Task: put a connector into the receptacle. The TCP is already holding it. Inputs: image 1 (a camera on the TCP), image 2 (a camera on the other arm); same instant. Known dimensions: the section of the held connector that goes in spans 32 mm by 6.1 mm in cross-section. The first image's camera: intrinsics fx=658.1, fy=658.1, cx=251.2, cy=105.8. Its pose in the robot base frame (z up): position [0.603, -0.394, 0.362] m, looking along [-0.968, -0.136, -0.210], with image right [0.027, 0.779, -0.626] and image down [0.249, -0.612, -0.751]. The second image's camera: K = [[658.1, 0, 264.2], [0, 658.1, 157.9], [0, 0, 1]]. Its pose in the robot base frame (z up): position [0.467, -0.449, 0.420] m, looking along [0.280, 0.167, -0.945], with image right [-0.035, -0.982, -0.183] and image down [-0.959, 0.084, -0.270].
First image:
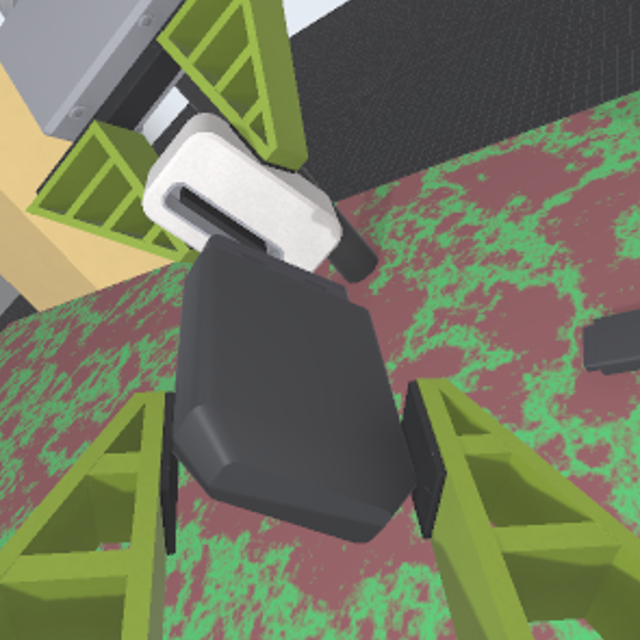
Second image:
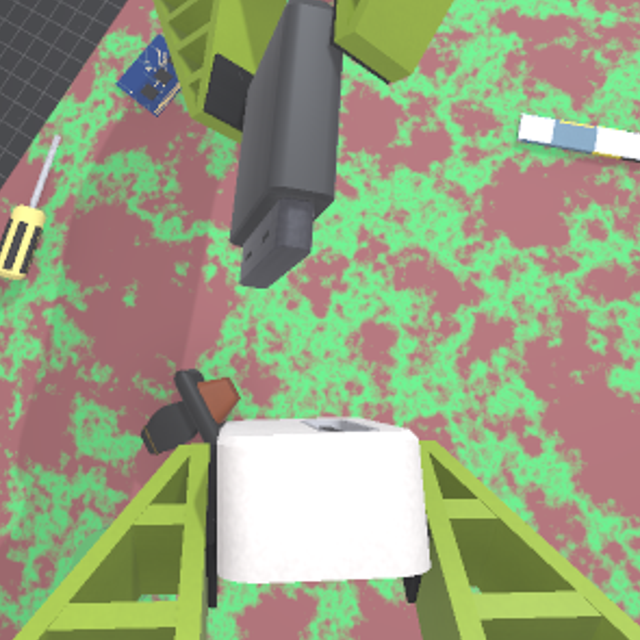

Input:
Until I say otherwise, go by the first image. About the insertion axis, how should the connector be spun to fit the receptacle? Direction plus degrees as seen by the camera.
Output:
CW 10°

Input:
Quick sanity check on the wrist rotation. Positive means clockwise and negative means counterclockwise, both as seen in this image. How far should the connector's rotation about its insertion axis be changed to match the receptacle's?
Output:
10°

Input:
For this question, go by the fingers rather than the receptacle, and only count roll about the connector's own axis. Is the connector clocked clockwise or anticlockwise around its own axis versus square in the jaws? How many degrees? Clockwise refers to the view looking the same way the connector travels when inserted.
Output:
28 deg clockwise

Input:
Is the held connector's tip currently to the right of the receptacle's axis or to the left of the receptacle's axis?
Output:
Right

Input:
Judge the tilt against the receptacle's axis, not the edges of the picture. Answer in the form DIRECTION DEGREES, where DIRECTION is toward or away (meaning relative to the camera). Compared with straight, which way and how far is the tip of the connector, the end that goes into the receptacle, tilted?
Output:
toward 8

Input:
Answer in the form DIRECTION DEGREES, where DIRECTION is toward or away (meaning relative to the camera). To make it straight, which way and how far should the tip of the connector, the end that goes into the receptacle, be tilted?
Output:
away 8

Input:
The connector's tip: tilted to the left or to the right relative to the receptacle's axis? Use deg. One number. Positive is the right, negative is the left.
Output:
2

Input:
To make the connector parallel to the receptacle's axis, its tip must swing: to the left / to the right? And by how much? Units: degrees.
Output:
2 deg left
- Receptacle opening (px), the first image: (224, 229)
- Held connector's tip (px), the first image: (276, 270)
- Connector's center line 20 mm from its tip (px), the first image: (283, 343)
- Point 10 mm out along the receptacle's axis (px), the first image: (224, 249)
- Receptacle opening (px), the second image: (334, 424)
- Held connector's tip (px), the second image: (271, 270)
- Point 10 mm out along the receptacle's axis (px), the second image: (330, 358)
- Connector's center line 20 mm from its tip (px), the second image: (281, 167)
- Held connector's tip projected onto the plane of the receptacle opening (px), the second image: (275, 424)
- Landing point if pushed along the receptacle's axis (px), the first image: (266, 215)
